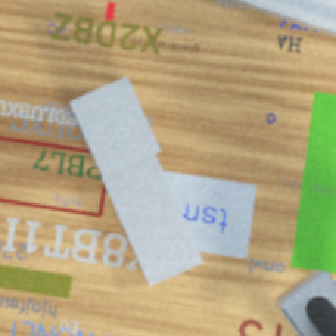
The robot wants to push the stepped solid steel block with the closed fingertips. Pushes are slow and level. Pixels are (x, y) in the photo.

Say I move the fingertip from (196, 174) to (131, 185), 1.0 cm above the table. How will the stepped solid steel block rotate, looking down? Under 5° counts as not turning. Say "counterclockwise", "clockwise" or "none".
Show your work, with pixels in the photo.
In the photo, it goes mostly left.
The center of mass is at (123, 153).
The push's line passes below the center of mass.
Pushing left, below the center of mass, turns it clockwise.
Answer: clockwise
